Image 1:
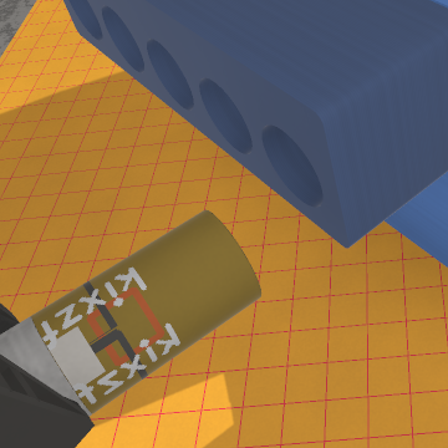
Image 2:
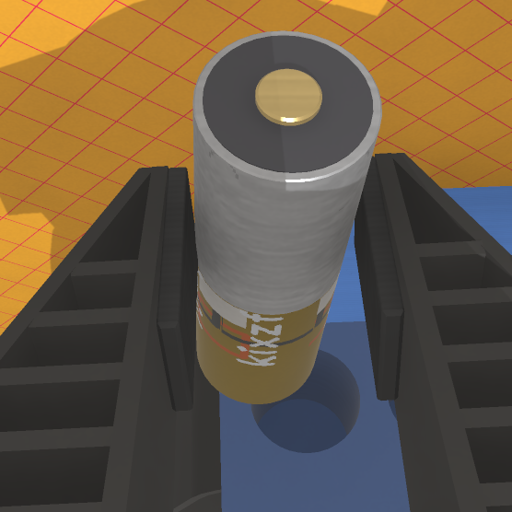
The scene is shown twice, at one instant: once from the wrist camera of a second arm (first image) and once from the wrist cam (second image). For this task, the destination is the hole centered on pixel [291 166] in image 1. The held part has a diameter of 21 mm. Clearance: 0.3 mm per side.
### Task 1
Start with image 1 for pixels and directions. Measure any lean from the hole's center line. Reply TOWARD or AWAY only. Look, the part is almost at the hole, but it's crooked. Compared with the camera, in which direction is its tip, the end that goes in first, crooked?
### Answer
TOWARD

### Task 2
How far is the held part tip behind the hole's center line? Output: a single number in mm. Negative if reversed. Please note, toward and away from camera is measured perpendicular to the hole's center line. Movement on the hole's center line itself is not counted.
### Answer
-4.9

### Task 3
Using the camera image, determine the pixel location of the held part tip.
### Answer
x=233, y=253

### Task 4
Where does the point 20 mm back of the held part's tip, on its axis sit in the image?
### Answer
x=143, y=311

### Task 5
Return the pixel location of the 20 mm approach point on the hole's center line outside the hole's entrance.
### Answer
x=216, y=217

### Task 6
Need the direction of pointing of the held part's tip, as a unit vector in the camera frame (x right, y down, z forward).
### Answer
[0.77, -0.48, 0.42]

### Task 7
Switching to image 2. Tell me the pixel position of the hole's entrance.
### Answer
x=305, y=398

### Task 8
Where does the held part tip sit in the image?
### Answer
x=256, y=347

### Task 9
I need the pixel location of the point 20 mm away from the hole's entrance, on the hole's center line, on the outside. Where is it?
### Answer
x=309, y=361

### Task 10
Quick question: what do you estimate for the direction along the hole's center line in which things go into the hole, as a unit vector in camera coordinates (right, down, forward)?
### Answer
[0.02, 0.49, 0.87]

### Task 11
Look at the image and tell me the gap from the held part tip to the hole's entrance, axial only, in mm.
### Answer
22.5

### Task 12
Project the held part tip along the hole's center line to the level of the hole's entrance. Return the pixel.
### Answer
x=257, y=391

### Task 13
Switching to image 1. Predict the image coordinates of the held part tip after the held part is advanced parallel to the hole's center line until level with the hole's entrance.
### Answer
x=319, y=192
